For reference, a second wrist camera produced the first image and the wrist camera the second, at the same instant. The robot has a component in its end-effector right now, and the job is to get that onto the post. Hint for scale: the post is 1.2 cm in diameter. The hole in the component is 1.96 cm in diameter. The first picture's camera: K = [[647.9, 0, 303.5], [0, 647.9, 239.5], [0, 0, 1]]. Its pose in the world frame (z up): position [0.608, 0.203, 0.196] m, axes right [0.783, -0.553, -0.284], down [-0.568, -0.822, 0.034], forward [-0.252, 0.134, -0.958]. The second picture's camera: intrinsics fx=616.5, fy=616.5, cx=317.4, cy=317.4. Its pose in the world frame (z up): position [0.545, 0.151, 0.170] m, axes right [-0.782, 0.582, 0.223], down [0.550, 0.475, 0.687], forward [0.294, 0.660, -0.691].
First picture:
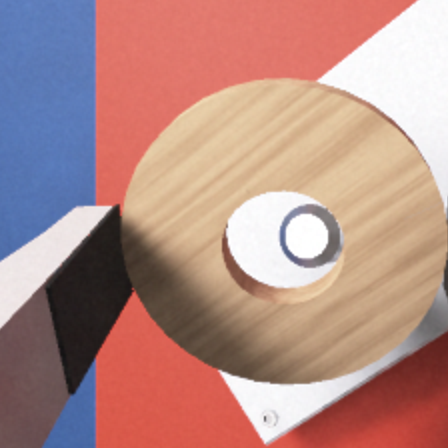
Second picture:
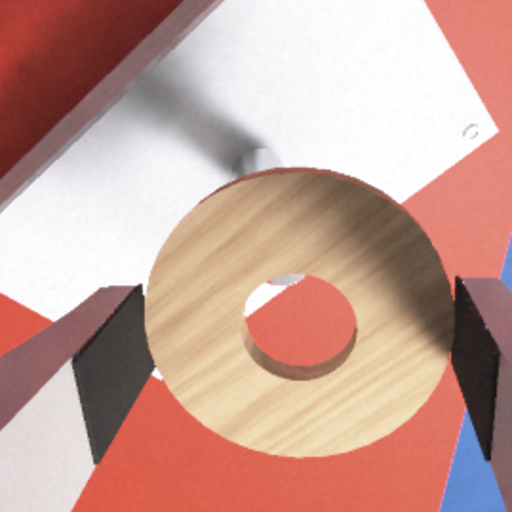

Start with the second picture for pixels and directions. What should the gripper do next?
Tilt the component's back end 10 deg to the right and 24 deg further from the camera, pivoting on its leading end. Then slide it straight on.
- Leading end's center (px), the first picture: [285, 235]
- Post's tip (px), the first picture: [306, 236]
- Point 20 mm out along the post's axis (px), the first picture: [270, 240]
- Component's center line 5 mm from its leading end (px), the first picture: [283, 247]
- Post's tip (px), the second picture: [287, 269]
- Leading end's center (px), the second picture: [300, 315]
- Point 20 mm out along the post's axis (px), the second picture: [310, 345]
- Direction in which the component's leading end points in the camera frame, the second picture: [0.03, -0.40, 0.92]
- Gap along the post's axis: 12.1 mm
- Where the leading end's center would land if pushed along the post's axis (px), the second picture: [287, 271]
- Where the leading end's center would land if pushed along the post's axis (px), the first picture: [306, 233]
